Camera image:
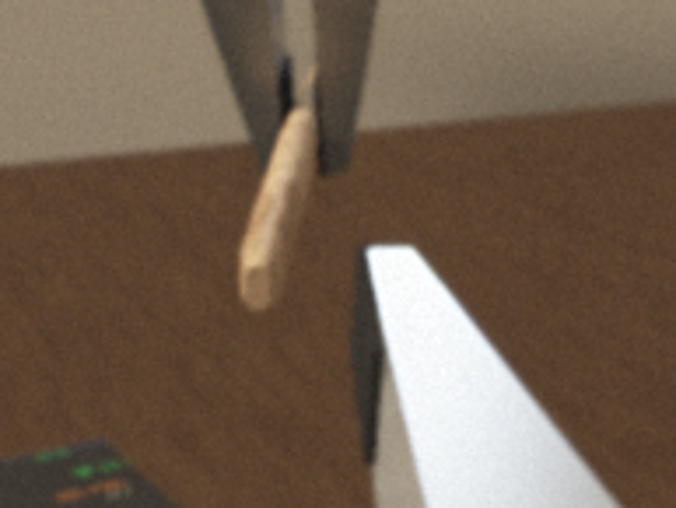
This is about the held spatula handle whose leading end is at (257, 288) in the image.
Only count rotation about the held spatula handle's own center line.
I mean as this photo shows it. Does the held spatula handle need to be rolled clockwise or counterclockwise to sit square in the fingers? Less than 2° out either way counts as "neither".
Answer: counterclockwise
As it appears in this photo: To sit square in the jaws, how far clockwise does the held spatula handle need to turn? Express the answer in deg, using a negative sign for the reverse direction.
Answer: -4
